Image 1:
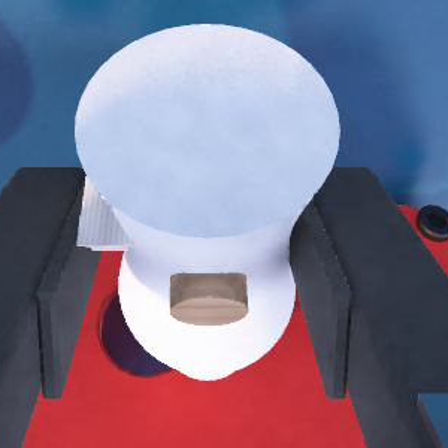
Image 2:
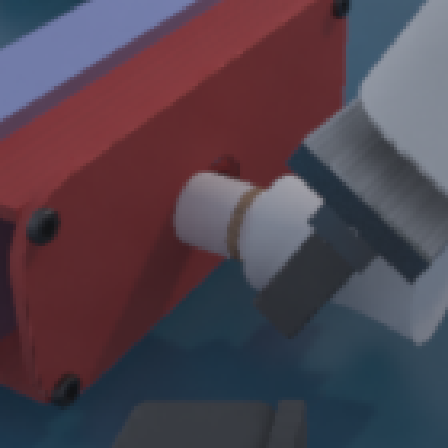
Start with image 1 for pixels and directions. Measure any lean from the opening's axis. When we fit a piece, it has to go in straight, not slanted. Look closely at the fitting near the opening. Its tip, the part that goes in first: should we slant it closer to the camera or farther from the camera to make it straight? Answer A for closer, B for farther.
A

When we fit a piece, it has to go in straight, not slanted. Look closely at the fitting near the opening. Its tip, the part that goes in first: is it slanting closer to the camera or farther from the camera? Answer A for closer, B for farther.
B

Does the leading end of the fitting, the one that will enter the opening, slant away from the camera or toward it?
away

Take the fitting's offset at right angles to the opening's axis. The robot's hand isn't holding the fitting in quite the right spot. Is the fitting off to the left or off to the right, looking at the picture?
It's off to the right.

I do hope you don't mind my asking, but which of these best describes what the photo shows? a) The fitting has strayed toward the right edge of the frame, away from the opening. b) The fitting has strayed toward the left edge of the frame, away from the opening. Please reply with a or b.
a

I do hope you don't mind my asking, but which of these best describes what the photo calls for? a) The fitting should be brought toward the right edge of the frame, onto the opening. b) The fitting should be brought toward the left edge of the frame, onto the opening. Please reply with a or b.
b

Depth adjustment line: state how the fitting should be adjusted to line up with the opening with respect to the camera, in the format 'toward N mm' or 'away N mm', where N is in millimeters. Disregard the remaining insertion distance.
away 2 mm
